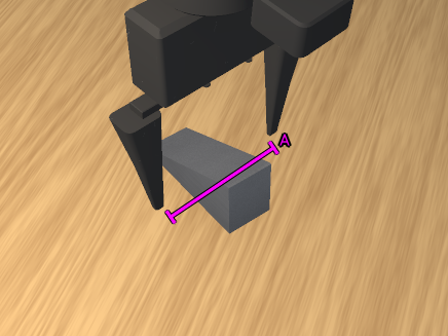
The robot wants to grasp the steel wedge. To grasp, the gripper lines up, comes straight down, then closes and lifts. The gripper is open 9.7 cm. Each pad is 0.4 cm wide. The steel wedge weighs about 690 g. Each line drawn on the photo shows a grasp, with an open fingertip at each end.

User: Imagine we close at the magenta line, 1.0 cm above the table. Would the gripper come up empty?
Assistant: No.
